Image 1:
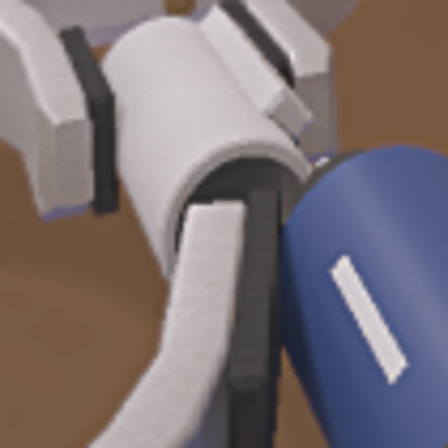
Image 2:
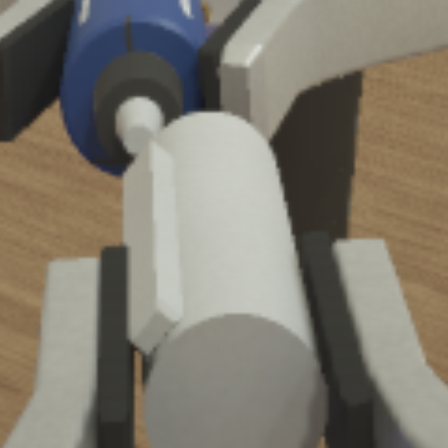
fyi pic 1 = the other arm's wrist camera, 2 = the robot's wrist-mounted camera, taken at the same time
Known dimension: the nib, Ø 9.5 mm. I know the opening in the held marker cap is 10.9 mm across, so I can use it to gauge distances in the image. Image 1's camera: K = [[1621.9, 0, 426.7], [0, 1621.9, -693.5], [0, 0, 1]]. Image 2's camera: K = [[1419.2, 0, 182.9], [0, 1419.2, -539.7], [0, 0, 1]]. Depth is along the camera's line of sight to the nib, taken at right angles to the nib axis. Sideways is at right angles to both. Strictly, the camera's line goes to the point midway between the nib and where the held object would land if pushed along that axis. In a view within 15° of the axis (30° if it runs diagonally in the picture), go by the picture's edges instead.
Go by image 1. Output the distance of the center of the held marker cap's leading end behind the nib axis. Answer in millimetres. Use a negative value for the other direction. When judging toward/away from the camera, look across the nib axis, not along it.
0.5
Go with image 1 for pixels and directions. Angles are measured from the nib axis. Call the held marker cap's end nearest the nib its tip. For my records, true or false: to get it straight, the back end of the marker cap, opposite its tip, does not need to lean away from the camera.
True
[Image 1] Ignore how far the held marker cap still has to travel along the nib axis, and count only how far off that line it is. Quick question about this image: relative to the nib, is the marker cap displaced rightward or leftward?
It's displaced leftward.
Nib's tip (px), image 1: [328, 175]
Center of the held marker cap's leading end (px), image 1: [245, 230]
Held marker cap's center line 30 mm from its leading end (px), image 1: [170, 101]
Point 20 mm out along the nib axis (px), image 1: [264, 67]
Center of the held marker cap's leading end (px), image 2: [208, 180]
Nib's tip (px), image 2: [139, 140]
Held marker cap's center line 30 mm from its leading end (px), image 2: [232, 376]
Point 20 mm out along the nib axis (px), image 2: [140, 224]
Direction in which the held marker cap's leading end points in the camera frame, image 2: [-0.04, 0.02, 1.00]
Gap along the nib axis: 1.4 mm
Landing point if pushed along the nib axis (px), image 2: [207, 174]
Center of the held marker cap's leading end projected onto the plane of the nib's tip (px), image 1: [249, 239]
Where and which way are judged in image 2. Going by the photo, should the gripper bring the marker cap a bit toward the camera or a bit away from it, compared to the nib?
A bit toward the camera, 3.7 mm.
